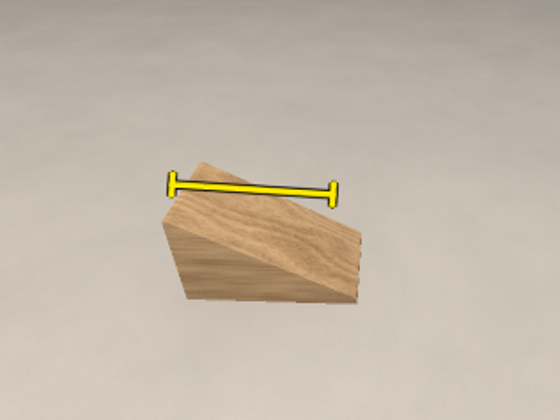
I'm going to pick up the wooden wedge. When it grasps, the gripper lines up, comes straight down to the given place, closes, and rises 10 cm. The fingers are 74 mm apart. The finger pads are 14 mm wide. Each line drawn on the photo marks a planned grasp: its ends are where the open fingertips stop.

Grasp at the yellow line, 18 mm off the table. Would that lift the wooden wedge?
No.
